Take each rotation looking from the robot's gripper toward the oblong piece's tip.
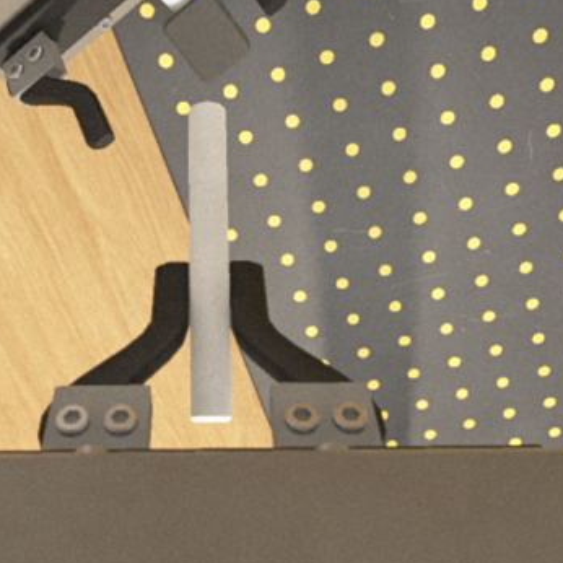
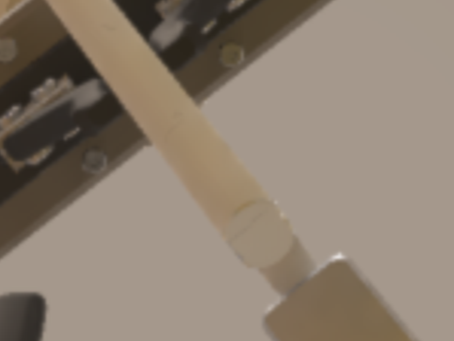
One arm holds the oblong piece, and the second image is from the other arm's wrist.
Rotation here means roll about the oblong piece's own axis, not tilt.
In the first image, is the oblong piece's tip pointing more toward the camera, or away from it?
away
